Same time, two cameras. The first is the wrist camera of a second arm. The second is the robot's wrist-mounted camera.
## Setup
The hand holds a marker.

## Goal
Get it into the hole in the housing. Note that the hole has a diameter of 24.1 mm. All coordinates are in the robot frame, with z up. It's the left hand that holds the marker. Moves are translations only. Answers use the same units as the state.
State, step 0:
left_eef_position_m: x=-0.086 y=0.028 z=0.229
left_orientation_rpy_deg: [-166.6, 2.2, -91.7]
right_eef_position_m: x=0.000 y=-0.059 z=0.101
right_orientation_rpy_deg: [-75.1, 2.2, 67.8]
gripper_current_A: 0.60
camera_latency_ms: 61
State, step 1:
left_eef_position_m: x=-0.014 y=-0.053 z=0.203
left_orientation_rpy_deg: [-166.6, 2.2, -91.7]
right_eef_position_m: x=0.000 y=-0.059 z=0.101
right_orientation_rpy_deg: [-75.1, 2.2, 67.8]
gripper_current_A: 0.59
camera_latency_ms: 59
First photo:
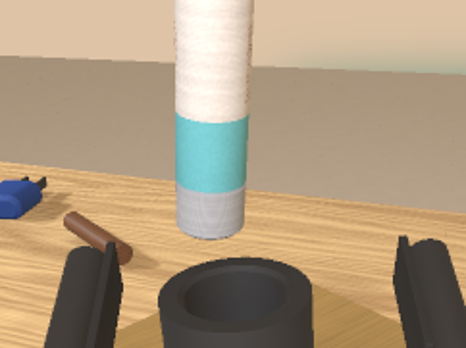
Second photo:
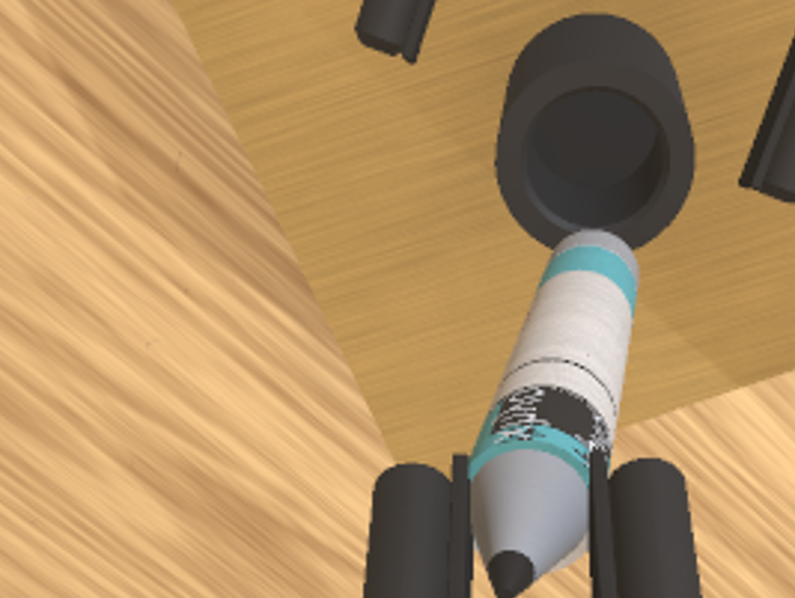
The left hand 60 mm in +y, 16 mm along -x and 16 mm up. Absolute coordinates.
x=-0.030 y=0.007 z=0.219
